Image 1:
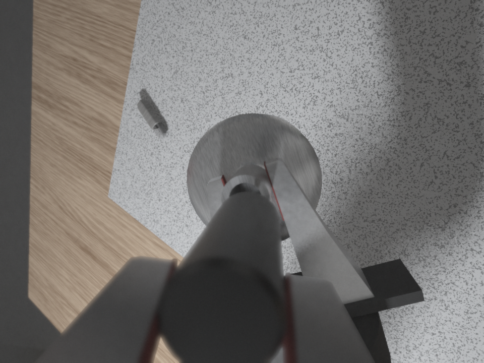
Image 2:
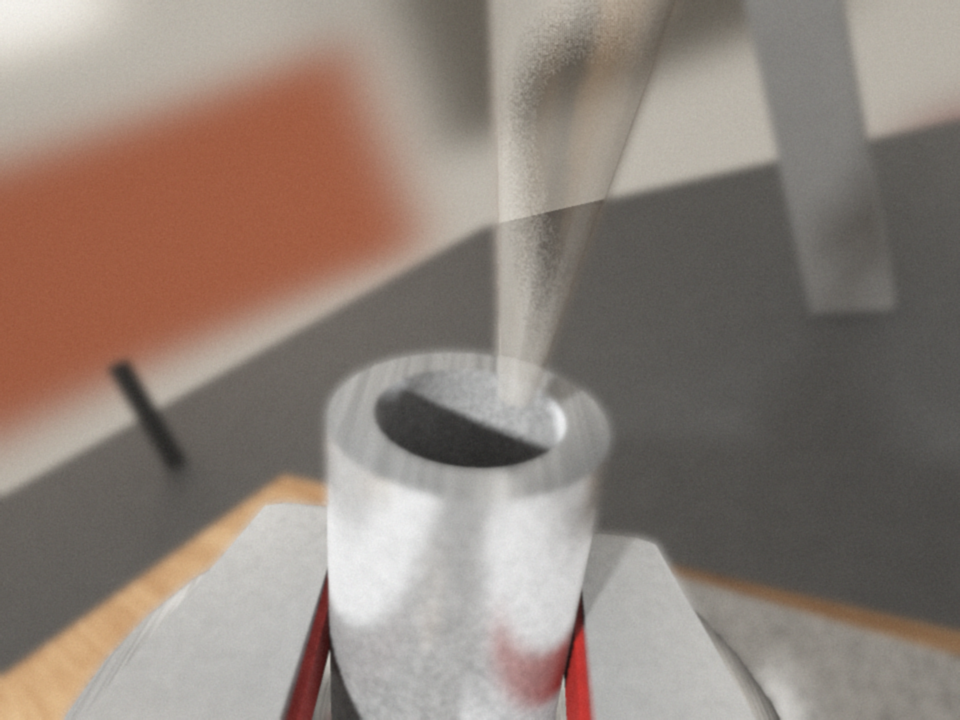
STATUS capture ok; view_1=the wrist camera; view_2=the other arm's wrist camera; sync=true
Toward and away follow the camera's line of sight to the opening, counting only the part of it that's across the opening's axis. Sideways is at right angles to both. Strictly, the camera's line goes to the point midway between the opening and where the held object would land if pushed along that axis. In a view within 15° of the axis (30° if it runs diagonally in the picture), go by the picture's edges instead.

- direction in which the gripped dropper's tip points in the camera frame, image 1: [0.10, -0.14, 0.99]
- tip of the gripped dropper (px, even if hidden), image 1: (253, 203)
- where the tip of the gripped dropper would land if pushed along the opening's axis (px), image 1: (253, 201)
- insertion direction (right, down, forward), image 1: [0.12, -0.18, 0.98]
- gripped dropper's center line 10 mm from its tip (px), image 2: (546, 215)
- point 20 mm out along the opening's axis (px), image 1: (237, 216)

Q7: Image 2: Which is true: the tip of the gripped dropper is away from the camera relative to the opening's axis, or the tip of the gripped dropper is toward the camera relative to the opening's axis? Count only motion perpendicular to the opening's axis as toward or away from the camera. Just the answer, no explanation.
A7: toward

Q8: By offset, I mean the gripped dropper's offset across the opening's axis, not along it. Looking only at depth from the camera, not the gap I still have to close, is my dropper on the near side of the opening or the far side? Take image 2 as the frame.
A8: It's on the near side.

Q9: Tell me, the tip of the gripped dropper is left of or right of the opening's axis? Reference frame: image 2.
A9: right

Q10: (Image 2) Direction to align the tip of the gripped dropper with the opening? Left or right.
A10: left

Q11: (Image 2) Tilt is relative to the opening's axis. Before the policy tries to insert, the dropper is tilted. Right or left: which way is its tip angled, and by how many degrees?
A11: Left, 2 degrees
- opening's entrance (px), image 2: (470, 412)

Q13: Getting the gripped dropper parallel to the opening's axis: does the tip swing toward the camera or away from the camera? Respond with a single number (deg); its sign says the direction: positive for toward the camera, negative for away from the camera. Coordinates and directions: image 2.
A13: -2

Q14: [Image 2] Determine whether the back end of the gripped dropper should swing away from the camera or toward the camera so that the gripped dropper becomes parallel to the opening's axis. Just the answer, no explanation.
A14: toward
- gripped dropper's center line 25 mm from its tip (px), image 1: (247, 223)
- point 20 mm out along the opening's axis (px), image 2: (505, 28)
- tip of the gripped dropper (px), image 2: (516, 398)
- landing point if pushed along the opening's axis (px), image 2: (512, 431)
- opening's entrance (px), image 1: (245, 199)
